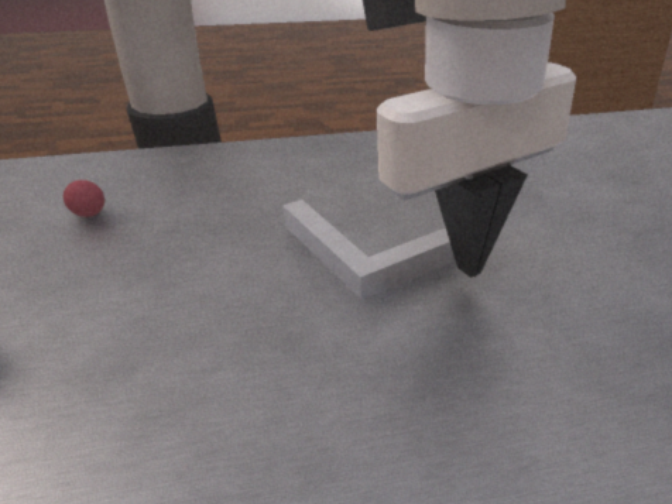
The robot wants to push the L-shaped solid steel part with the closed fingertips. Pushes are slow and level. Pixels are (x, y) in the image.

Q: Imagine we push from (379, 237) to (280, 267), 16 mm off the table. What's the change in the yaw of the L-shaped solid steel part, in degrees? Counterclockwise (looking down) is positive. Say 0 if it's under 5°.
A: 0
